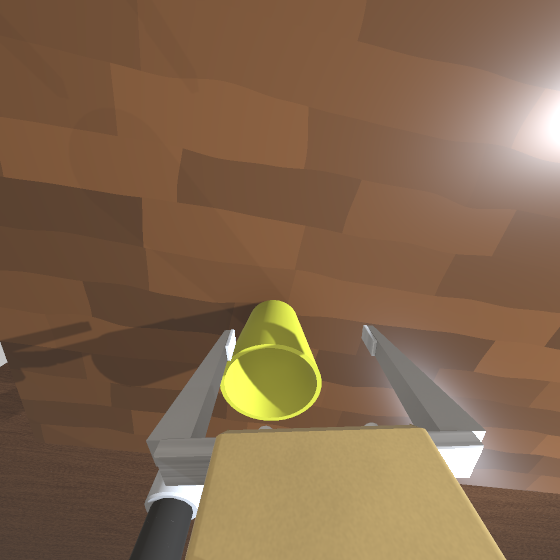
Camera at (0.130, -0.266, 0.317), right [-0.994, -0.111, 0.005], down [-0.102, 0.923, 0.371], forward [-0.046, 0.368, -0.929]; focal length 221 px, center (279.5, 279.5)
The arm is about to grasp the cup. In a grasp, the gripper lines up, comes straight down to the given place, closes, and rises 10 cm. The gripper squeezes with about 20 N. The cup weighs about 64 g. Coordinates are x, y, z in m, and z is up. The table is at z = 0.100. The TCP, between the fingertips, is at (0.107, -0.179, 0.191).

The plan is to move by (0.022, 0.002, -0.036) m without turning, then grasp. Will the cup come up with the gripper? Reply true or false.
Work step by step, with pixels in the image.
Open fingertips: (216, 309) and (320, 305)
Their height above the table: 0.056 m
Way in: clear.
Between the pads: nothing. They close 0.005 m to the side of it.
Answer: false

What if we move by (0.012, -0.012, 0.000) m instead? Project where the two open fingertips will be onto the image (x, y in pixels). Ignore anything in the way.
(217, 319) and (348, 315)

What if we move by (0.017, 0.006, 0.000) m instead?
(210, 340) and (336, 336)
